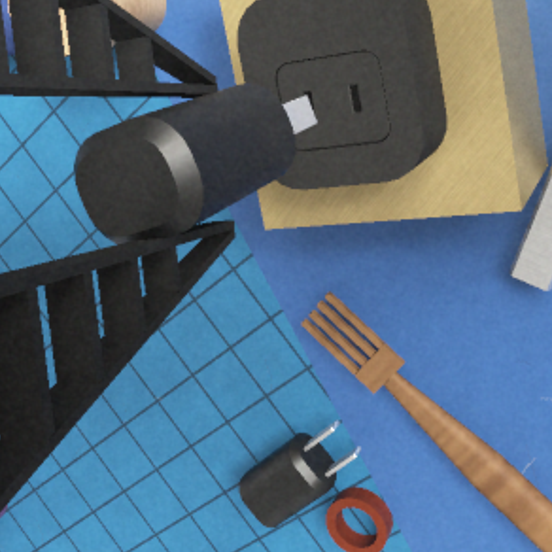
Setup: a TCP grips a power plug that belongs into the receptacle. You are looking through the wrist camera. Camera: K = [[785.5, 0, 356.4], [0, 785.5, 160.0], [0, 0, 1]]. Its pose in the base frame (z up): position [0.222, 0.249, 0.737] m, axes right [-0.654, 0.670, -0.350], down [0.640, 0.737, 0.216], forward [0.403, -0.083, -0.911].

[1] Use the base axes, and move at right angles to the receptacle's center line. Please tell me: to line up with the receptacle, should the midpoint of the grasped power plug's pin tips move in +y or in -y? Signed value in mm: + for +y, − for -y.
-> -0.3
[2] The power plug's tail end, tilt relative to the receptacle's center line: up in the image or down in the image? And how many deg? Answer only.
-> 1° down
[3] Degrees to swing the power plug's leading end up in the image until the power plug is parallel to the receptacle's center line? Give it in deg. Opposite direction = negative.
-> -1
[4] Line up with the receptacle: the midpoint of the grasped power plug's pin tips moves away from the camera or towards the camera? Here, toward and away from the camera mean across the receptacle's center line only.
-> Away
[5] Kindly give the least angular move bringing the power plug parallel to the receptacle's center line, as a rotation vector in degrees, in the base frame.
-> [0, -2, 0]
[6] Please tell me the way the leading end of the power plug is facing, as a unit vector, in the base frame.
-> [-0.04, 0.00, -1.00]
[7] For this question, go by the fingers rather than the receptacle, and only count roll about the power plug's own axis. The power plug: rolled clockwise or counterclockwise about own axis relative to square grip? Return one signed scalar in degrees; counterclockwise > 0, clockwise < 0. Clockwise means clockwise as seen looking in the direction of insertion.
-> 11
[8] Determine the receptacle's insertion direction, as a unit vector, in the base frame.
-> [0.00, 0.00, -1.00]
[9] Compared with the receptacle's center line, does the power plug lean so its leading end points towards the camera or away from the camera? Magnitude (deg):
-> 2° towards
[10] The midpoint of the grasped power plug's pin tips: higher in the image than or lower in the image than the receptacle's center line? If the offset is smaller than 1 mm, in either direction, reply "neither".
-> neither
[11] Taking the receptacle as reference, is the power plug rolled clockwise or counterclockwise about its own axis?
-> Counterclockwise
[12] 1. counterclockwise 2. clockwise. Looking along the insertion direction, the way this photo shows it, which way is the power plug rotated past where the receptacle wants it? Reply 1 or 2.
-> 1
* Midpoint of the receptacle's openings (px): [331, 102]
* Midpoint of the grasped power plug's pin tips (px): [285, 118]
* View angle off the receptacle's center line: 24°
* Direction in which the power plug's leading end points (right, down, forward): [0.38, -0.25, 0.89]
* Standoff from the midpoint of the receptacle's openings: 29.1 mm
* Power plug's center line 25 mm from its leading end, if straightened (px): [227, 141]
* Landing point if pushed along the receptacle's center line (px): [336, 99]
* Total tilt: 2°
